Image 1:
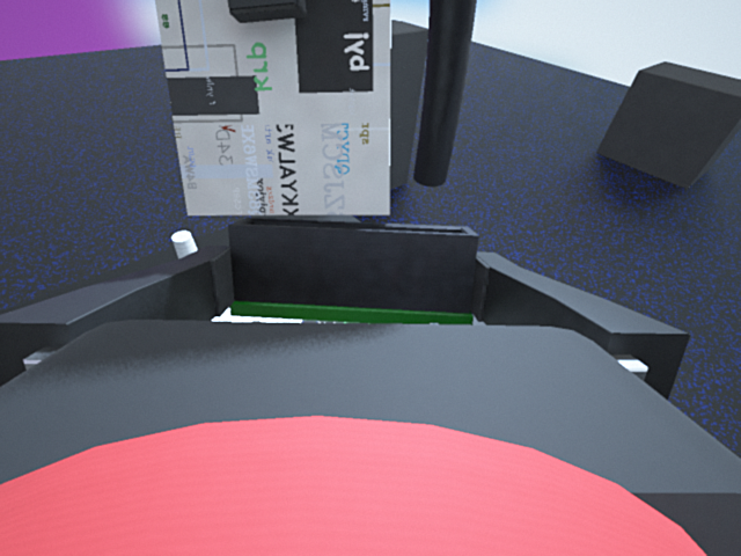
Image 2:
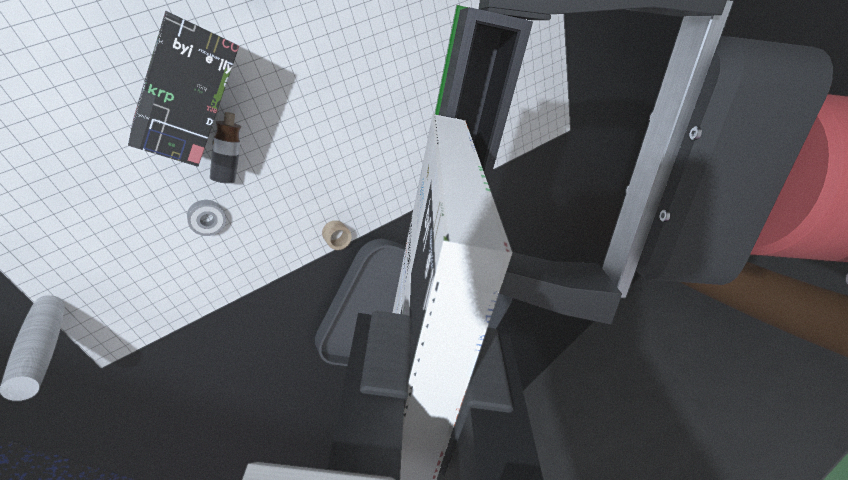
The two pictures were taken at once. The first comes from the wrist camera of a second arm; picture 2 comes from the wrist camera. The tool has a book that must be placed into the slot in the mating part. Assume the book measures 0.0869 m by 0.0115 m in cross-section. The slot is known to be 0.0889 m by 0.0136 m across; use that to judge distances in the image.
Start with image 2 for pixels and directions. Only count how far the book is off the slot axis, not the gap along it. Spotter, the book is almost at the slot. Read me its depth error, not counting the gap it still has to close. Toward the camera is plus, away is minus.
-23.6 mm

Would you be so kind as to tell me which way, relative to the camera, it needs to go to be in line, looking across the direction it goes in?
Toward the camera

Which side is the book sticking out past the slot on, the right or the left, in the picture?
left

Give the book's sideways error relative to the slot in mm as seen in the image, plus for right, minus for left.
-19.8 mm

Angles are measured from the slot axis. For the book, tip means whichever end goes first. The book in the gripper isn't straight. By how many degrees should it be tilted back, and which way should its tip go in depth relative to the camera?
2°, tip away from the camera

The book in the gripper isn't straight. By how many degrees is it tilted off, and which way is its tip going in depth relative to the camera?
2°, tip toward the camera
